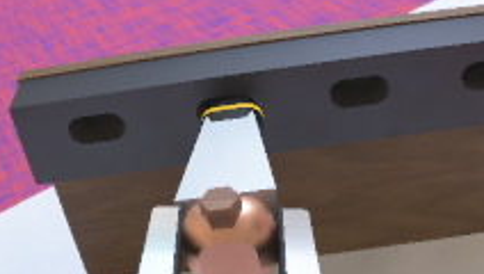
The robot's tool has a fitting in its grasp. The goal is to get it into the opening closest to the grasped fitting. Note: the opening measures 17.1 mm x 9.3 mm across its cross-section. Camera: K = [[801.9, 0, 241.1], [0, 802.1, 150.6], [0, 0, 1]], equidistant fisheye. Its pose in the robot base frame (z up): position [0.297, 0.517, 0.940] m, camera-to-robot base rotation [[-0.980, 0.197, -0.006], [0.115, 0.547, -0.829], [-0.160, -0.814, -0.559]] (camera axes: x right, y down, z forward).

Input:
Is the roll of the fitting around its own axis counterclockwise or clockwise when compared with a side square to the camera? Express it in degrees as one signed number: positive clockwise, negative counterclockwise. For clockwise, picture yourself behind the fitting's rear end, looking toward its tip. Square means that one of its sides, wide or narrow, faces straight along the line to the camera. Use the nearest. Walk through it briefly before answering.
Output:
Across its tip, its midline runs from [218, 107] to [246, 103]
Square to the camera, that would run from [218, 105] to [246, 105]
So it's rolled about 10° counterclockwise
=> -10
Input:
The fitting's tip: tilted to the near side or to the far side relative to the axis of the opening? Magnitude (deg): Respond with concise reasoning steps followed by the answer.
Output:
If it were straight, the fitting would be seen about 31° from end-on
It's seen about 31° from end-on
Its rear end leans 31 - 31 = 0°
=> 0 degrees
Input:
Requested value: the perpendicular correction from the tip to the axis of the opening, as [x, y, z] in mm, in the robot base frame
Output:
[2.1, -0.2, -1.8]
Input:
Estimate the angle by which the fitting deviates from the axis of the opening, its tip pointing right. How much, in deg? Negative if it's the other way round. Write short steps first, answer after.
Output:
Tip at [232, 105]
50 mm back along its center line: [230, 218]
If it were straight, that would be at [230, 220]
The difference has a component of 0.5 px left
At about 4.41 px/mm, that's 0.5 / 4.41 = 0.1 mm
Its rear end leans asin(0.1 / 50) = 0° that way
=> 0
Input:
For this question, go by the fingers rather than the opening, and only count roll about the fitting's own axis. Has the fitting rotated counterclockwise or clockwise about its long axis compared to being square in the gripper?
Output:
counterclockwise
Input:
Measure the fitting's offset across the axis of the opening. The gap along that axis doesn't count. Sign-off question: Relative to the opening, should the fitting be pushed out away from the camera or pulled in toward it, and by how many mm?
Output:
Out away from the camera, 2.2 mm
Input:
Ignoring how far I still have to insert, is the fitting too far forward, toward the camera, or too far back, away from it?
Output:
It's too far forward.
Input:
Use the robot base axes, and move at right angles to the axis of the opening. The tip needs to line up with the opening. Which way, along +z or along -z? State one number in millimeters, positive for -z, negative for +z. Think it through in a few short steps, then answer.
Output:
Move right ≈ -1.7 mm, along [-0.98, 0.11, -0.18]
Move to the far side ≈ 2.2 mm, along [0.18, -0.02, -0.98]
z: -1.7 × -0.18 + 2.2 × -0.98 = -1.8 mm
=> 1.8
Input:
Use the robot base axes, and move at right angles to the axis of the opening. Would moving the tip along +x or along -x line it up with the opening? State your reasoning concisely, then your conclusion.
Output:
Move right ≈ -1.7 mm, along [-0.98, 0.11, -0.18]
Move to the far side ≈ 2.2 mm, along [0.18, -0.02, -0.98]
x: -1.7 × -0.98 + 2.2 × 0.18 = 2.1 mm
=> +x
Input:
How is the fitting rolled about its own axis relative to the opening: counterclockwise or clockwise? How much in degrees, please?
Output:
0 degrees
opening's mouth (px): [226, 110]
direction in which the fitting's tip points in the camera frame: [0.00, -0.56, 0.83]
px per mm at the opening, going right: 3.6
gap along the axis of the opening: 0.9 mm
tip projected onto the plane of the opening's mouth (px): [232, 103]
